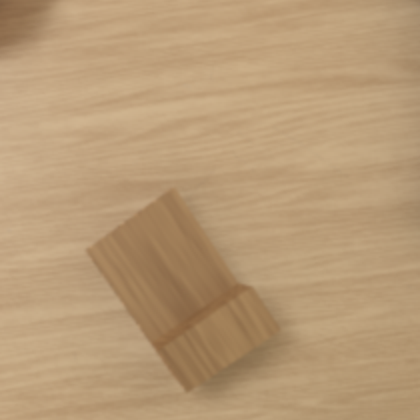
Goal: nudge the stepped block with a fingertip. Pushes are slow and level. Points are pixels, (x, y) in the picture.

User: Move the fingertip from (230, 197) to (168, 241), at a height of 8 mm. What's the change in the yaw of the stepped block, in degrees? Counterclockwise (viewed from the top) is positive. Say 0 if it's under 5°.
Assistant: 28
